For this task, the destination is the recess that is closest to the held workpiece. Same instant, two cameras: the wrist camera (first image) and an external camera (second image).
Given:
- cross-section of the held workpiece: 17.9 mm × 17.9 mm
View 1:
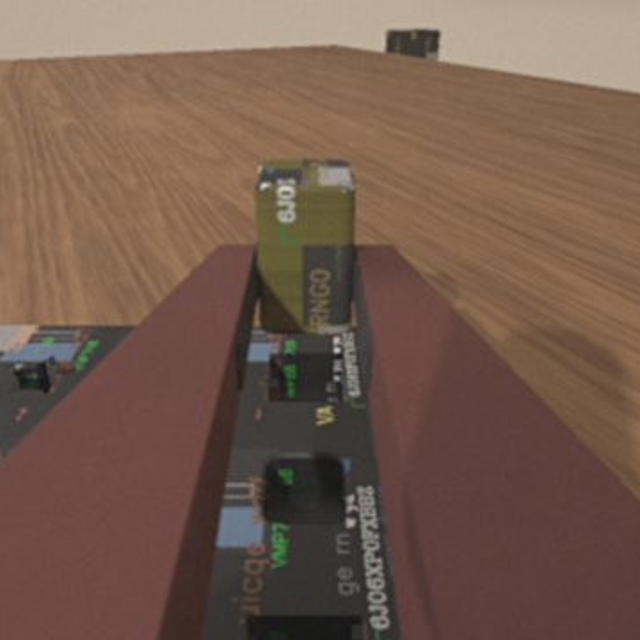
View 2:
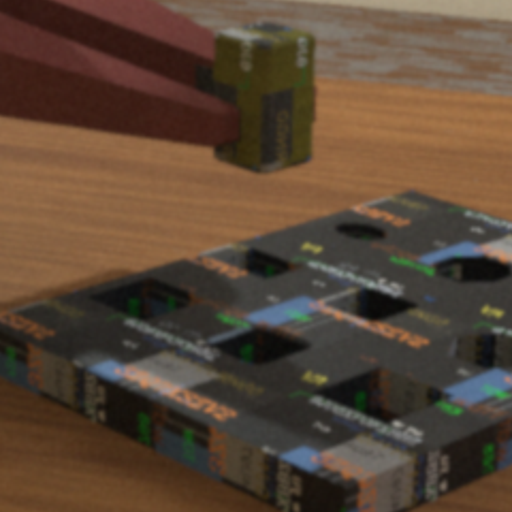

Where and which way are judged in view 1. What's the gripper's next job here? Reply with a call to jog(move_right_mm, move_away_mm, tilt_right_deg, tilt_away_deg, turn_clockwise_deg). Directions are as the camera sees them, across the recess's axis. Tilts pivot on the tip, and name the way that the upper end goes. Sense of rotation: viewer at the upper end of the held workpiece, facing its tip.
jog(-0.2, -0.5, 0, 0, 0)
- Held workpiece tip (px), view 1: [305, 312]
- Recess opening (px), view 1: [305, 485]
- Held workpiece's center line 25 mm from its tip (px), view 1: [305, 196]
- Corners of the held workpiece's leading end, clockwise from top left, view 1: [268, 293], [343, 293], [347, 334], [263, 334]
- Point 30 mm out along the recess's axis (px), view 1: [305, 379]
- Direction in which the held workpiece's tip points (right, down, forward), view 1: [0.00, 0.93, 0.37]
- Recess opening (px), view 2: [258, 343]
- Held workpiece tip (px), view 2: [262, 160]
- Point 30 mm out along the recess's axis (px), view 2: [260, 226]
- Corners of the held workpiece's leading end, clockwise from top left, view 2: [213, 159], [263, 146], [311, 161], [261, 175]
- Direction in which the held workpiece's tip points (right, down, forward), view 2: [-0.03, 0.91, 0.42]
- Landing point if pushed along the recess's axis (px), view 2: [259, 344]
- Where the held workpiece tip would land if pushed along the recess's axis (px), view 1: [305, 484]
